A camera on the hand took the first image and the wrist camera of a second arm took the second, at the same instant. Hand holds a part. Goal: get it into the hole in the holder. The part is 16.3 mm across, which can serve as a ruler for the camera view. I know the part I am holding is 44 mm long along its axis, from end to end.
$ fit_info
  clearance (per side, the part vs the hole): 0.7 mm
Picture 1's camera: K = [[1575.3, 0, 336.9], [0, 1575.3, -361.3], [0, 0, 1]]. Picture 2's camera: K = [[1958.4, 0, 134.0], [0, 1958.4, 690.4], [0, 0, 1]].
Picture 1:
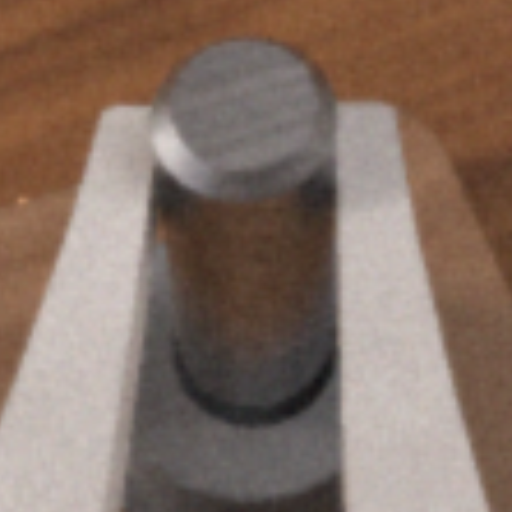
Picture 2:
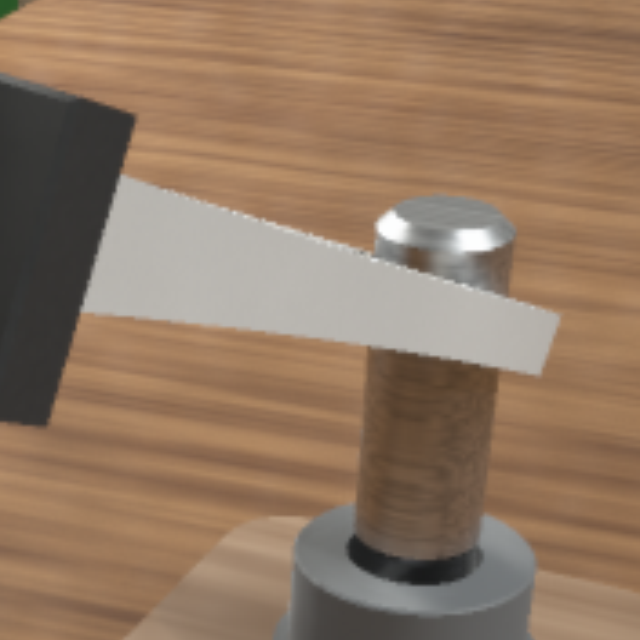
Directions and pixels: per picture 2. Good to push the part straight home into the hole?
Yes. It's lined up and straight, so slide it straight in.
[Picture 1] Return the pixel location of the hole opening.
(255, 340)
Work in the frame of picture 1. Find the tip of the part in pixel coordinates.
(255, 333)
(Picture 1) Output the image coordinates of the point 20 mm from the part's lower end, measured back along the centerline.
(250, 239)
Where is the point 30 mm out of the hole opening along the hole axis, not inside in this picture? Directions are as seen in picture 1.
(248, 194)
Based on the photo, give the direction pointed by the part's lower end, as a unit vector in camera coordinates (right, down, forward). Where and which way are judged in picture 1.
[-0.01, 0.75, 0.66]
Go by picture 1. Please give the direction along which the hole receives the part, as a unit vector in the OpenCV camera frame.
[-0.01, 0.75, 0.66]
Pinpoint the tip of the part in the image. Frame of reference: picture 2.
(415, 541)
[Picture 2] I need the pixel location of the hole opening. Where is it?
(414, 551)
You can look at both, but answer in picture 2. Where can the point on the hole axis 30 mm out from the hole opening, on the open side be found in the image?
(435, 334)
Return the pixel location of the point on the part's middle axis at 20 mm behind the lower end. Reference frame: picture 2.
(429, 398)
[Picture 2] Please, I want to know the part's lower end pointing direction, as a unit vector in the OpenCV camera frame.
[-0.01, 0.84, 0.54]
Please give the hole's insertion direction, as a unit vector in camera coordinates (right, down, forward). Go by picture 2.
[-0.01, 0.84, 0.54]
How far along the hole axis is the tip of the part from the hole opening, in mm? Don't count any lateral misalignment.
1.5 mm
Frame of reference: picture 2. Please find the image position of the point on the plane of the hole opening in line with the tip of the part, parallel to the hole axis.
(414, 551)
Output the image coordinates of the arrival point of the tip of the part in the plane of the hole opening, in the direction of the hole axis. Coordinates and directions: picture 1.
(255, 340)
